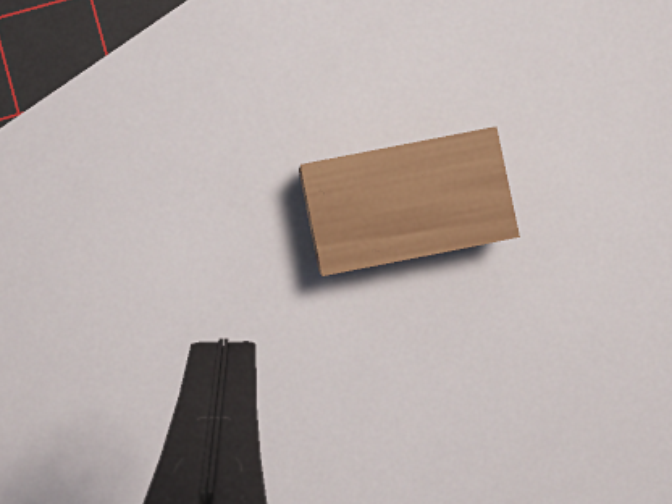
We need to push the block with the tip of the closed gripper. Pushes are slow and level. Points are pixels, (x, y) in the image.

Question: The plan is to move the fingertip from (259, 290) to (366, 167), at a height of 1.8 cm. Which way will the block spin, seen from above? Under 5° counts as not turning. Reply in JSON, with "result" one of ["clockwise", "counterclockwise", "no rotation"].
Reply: {"result": "clockwise"}
